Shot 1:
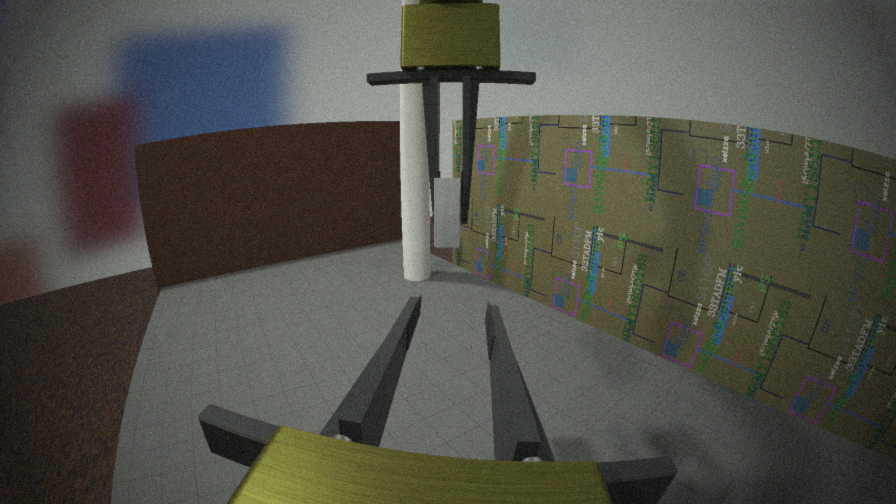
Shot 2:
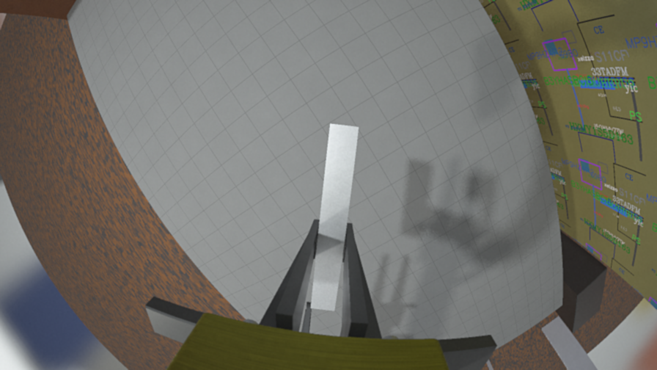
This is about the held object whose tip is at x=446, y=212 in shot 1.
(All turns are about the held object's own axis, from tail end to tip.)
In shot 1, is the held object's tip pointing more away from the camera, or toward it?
Toward

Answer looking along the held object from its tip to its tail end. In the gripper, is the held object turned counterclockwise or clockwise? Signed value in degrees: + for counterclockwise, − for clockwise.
0
